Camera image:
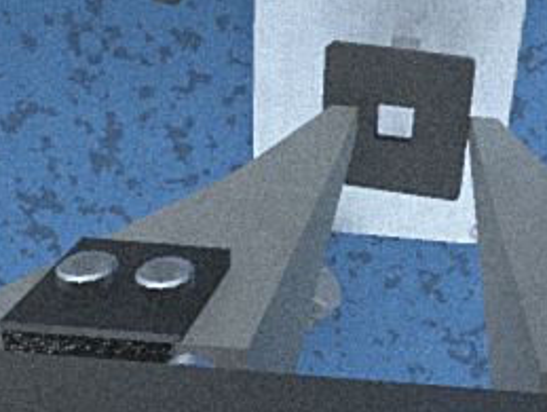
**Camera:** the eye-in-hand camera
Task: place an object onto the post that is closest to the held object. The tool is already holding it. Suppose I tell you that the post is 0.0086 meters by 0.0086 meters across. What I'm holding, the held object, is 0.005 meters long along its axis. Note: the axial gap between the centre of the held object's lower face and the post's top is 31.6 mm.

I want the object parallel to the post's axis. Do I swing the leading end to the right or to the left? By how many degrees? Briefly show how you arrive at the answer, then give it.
Leading end at (396, 118)
10 mm back along its center line: (388, 131)
If it were straight, that would be at (394, 132)
The difference has a component of 5.9 px to the left
At about 4.25 px/mm, that's 5.9 / 4.25 = 1.4 mm
Its back end leans asin(1.4 / 10) = 8° that way, so its leading end points to the right
=> 8° left
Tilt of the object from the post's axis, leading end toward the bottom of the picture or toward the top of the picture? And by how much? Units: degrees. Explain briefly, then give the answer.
Leading end at (396, 118)
10 mm back along its center line: (388, 131)
If it were straight, that would be at (394, 132)
The difference has a component of 0.2 px toward the top of the picture
At about 4.0 px/mm, that's 0.2 / 4.0 = 0.0 mm
Its back end leans asin(0.0 / 10) = 0° that way
=> 0°
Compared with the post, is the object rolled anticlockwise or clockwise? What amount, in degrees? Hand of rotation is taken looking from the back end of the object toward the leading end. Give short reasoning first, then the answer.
Across its leading end, its midline runs from (326, 108) to (468, 128)
Matched to the post, that would run from (326, 108) to (468, 128)
So it's rolled about 0°
=> 0°
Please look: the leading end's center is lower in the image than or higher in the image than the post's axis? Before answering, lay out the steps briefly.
Leading end at (396, 118), post at (405, 51)
Gap along the axis ≈ 31.6 mm
Pushed straight on, it lands at (402, 83)
Its miss has a component of 32.5 px toward the bottom of the picture
Scale that way ≈ 3.34 px/mm
Offset = 32.5 / 3.34 = 9.7 mm
=> lower
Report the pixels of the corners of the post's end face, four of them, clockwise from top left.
(391, 35), (421, 37), (418, 66), (389, 63)
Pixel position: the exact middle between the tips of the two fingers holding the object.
(413, 122)
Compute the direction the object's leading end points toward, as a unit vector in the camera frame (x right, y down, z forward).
[0.16, -0.31, 0.94]
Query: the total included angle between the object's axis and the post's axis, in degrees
8
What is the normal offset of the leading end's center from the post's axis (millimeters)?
9.8
